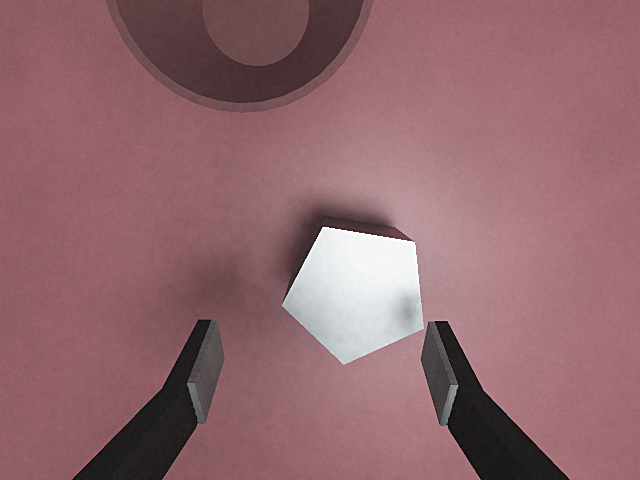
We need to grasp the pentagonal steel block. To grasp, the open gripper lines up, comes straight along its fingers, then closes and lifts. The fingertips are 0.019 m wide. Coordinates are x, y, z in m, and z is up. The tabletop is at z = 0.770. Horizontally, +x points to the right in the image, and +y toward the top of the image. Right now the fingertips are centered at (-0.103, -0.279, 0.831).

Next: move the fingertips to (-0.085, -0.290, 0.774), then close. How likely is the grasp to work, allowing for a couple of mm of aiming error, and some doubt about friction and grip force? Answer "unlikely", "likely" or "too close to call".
too close to call

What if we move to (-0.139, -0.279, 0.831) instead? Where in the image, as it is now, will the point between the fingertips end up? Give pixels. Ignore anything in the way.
(221, 339)

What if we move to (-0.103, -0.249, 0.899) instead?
(321, 360)
